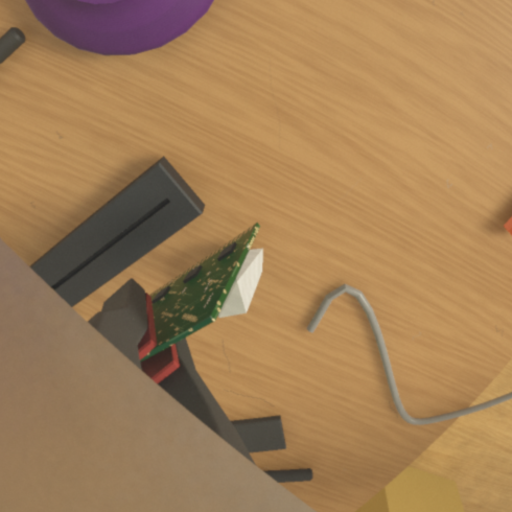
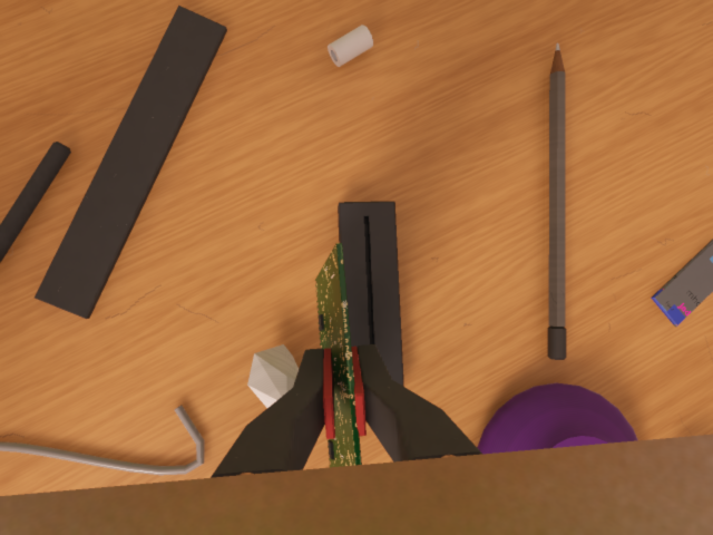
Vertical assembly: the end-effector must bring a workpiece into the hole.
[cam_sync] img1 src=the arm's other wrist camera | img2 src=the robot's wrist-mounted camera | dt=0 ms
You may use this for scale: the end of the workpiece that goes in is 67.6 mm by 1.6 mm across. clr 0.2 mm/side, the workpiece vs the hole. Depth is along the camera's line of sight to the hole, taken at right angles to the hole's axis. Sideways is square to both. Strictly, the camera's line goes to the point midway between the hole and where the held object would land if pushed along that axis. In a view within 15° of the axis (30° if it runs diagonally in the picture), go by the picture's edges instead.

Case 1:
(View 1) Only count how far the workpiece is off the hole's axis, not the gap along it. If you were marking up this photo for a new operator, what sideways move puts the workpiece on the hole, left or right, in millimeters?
Left, 29.5 mm
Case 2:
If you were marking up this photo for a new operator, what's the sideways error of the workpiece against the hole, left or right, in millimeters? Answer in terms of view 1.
Right, 29.5 mm
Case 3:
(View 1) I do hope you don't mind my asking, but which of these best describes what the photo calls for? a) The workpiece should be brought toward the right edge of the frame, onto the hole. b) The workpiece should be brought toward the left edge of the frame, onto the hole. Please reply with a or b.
b
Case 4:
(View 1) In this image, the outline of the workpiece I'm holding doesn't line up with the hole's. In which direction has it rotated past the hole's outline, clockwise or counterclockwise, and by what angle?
Counterclockwise, 2°.
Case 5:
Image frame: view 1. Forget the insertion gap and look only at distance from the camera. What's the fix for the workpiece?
Move it away from the camera.
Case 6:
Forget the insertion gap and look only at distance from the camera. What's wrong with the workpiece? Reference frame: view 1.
Too close to the camera.
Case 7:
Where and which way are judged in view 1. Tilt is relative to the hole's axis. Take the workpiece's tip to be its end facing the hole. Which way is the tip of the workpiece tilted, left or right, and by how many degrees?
Right, 9 degrees
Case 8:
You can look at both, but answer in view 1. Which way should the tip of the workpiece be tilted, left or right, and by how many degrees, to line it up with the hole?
Left, 9 degrees
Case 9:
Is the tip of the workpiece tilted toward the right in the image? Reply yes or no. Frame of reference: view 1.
yes
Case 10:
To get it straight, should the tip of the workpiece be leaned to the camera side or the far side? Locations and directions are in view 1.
Lean it 5° to the far side.
